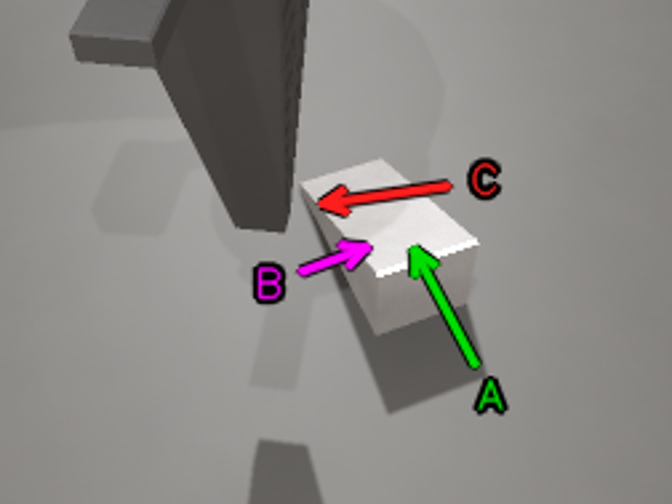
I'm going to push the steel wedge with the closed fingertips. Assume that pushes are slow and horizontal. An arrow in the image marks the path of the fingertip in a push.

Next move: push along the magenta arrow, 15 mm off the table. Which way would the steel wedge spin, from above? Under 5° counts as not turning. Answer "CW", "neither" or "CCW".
neither
